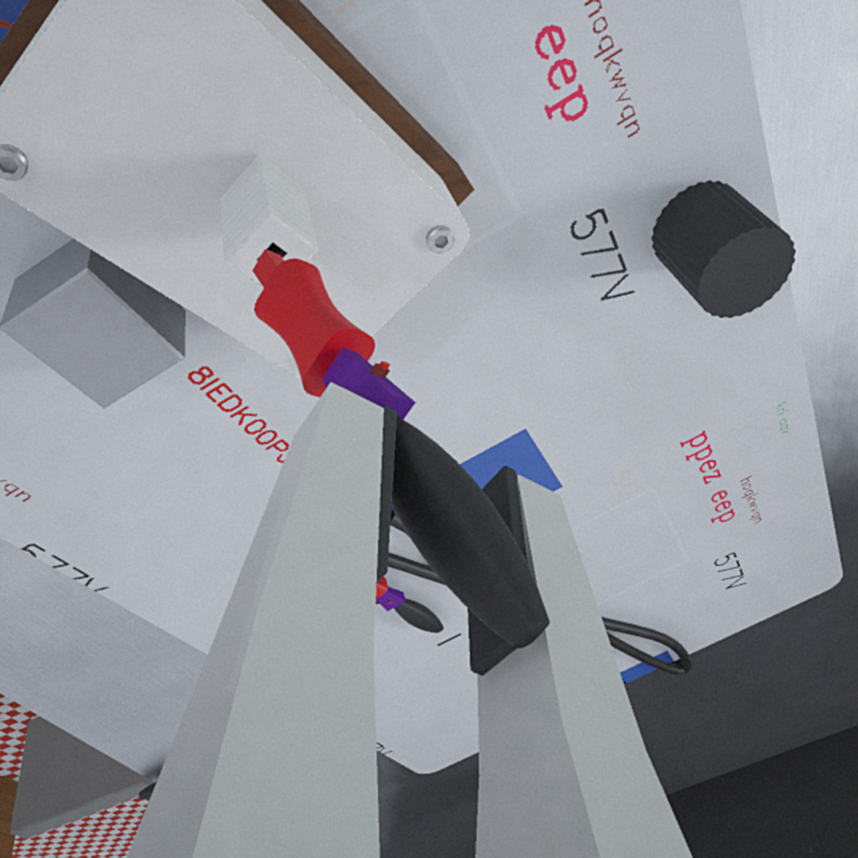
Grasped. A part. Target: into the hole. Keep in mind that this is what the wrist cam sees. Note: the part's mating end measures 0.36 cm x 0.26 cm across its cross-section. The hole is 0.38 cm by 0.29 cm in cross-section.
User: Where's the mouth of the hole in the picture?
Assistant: (272, 256)
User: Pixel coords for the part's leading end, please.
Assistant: (265, 262)
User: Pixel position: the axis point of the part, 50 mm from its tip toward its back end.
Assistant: (451, 521)
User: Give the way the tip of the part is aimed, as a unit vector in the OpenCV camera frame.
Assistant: [-0.49, -0.64, 0.59]
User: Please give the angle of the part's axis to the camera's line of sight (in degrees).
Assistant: 37°
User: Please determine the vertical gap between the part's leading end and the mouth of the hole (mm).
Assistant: 7.1 mm
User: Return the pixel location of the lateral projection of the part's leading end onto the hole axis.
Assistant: (275, 281)
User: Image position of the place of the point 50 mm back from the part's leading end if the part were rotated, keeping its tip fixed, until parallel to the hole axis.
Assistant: (304, 543)
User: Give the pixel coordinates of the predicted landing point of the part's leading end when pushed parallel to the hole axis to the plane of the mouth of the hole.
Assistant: (262, 237)
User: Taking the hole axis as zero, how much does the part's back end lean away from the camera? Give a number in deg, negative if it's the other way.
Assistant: 4
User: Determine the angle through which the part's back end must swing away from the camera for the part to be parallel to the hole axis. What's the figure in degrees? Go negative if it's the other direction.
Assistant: -4
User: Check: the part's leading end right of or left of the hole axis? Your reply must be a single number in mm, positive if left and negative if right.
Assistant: 1.0
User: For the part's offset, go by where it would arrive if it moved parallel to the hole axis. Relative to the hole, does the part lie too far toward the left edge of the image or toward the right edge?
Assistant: It lies too far toward the left edge.
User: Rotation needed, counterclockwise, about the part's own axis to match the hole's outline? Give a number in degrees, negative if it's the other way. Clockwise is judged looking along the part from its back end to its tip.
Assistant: -9
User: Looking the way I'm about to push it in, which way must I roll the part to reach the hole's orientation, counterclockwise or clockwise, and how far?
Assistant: Clockwise, 9°.
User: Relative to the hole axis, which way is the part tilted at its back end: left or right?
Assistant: Right
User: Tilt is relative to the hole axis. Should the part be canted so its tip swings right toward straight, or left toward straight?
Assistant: Right
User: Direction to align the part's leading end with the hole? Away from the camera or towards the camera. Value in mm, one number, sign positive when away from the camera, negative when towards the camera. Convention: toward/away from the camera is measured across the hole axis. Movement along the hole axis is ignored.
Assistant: 3.1
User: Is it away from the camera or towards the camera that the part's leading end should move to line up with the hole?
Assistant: Away
